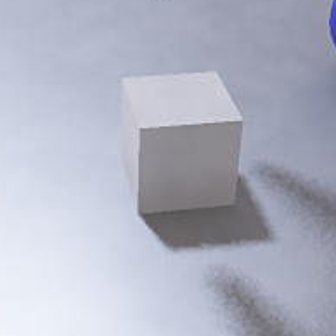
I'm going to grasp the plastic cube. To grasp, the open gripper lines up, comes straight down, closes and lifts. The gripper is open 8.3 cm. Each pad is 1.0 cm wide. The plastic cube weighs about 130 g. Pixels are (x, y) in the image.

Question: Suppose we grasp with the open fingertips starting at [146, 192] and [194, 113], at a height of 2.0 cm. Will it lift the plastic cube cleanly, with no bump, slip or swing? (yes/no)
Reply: yes
